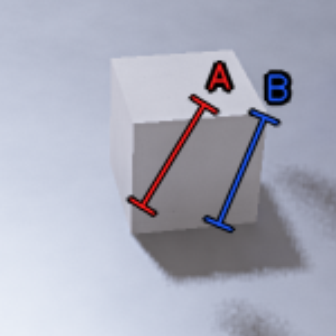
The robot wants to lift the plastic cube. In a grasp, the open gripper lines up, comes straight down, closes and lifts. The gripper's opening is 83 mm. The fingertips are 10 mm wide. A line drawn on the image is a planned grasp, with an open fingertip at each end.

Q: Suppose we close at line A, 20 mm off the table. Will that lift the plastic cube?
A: Yes.
